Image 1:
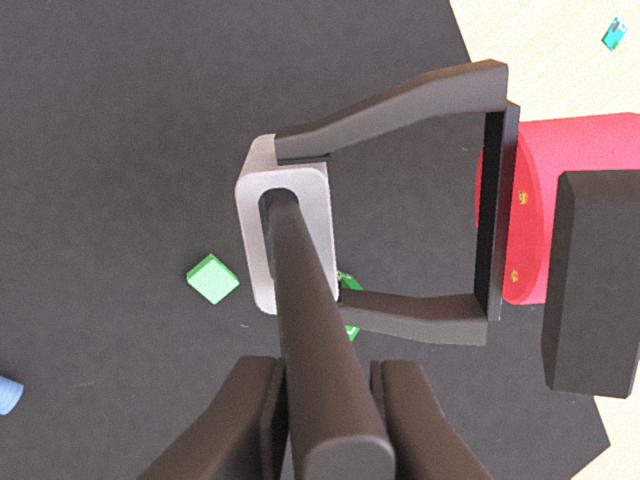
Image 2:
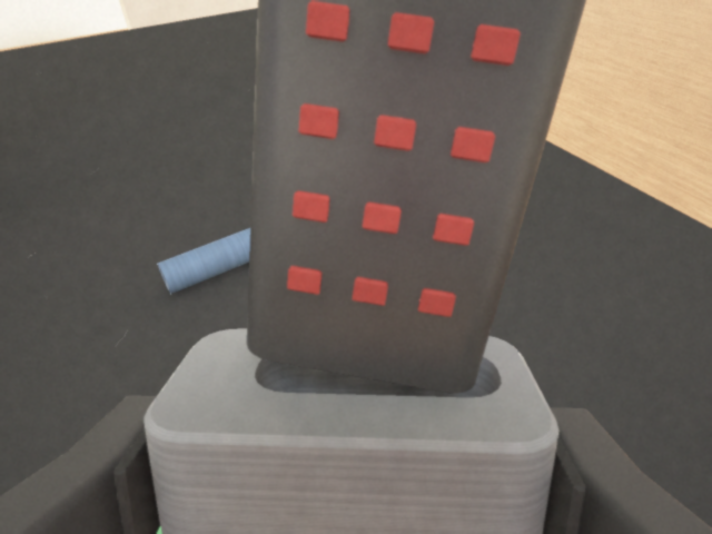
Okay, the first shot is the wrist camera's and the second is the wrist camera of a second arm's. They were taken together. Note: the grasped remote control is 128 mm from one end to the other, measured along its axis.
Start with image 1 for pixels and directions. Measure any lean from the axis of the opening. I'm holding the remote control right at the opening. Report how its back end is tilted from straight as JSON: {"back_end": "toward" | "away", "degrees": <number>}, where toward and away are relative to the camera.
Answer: {"back_end": "toward", "degrees": 8.5}
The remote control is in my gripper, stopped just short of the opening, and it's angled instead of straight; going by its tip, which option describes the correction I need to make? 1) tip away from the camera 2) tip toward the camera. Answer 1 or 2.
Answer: 2
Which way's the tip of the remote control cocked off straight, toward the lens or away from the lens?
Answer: Away
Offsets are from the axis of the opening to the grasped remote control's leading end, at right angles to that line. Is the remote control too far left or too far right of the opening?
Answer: right
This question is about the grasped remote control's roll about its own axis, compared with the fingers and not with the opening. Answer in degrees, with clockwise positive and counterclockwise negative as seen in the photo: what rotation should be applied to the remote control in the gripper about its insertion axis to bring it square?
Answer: +1.5°
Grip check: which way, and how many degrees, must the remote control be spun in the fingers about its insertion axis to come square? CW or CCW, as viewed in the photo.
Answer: CW 1.5°
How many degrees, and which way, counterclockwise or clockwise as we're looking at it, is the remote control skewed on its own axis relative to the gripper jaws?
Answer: 1.5 degrees counterclockwise
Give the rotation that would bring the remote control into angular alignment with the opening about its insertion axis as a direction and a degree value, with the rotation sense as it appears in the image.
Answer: anticlockwise 4.0 deg
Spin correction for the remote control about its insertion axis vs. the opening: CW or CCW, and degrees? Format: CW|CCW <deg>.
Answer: CCW 4.0
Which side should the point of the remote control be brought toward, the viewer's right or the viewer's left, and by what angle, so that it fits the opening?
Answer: The viewer's right, 5.4°
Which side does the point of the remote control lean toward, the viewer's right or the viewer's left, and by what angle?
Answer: The viewer's left, 5.4°
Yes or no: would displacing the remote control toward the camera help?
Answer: Yes
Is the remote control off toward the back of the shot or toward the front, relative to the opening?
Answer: Toward the back
